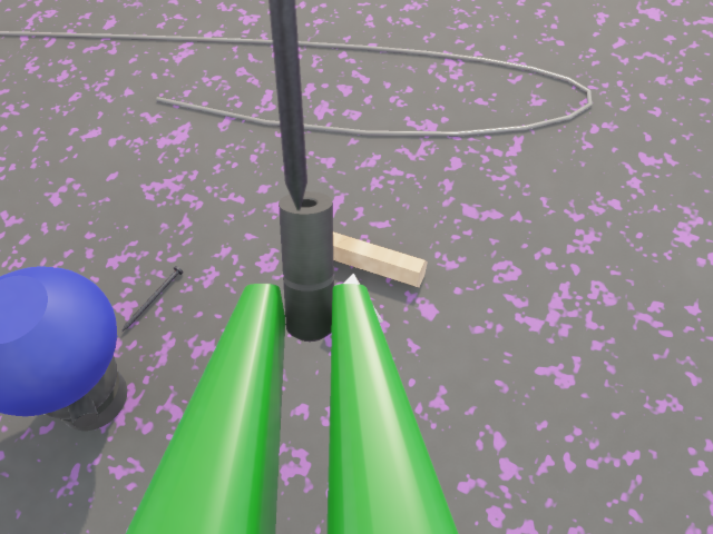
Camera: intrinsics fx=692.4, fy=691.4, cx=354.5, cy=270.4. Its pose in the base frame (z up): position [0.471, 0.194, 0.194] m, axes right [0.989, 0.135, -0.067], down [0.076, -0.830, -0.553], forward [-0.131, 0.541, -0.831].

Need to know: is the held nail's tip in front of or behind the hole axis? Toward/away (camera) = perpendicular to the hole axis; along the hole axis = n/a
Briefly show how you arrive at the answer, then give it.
Tip at (298, 210), hole at (305, 202)
Gap along the axis ≈ 18.4 mm
Pushed straight in, it lands at (306, 376)
Its miss has a component of 166.7 px toward the viewer
Scale that way ≈ 3.97 px/mm
Offset = 166.7 / 3.97 = 42.0 mm
Answer: in front

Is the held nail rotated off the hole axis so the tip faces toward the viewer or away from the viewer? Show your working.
Tip at (298, 210)
10 mm back along its center line: (290, 102)
If it were straight, that would be at (293, 95)
The difference has a component of 5.1 px toward the viewer
At about 3.64 px/mm, that's 5.1 / 3.64 = 1.4 mm
Its back end leans asin(1.4 / 10) = 8° that way, so its tip points away from the viewer
Answer: away

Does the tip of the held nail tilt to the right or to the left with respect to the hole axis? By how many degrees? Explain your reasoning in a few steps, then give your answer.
Tip at (298, 210)
10 mm back along its center line: (290, 102)
If it were straight, that would be at (293, 95)
The difference has a component of 3.5 px to the left
At about 12.76 px/mm, that's 3.5 / 12.76 = 0.3 mm
Its back end leans asin(0.3 / 10) = 2° that way, so its tip points to the right
Answer: right, 2°

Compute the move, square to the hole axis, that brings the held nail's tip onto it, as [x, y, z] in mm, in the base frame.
[-8.9, 36.8, -18.3]

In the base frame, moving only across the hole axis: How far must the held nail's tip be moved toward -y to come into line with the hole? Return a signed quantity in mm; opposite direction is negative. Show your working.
Move to the right ≈ 0.8 mm, along [0.97, 0.21, -0.10]
Move away from the viewer ≈ 42.0 mm, along [-0.23, 0.87, -0.43]
y: 0.8 × 0.21 + 42.0 × 0.87 = 36.7 mm
Answer: -36.7

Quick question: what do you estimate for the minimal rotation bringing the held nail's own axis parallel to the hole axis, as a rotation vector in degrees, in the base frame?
[-8, 0, 0]
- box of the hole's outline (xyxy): [294, 197, 316, 207]
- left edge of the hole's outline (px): (294, 202)
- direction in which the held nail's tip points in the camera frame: [0.02, 0.79, 0.62]
